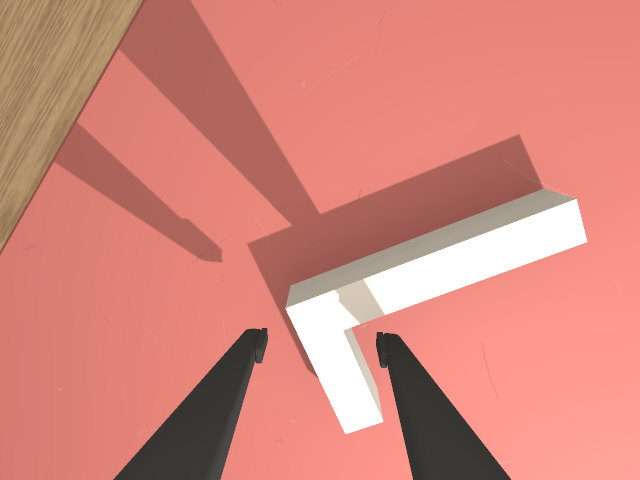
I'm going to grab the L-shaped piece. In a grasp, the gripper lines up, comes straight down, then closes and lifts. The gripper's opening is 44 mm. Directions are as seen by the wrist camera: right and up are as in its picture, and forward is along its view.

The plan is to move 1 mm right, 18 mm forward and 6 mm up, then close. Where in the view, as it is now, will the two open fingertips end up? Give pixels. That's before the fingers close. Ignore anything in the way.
(276, 312) and (373, 316)

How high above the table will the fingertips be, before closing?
10 mm

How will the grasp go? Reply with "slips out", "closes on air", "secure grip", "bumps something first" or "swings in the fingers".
secure grip

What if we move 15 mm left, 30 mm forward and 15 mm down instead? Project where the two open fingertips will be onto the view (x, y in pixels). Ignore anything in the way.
(243, 350) and (335, 353)

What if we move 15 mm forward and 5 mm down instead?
(272, 337) and (371, 340)

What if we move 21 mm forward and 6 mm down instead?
(273, 338) and (369, 341)

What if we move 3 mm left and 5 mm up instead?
(260, 322) and (368, 326)
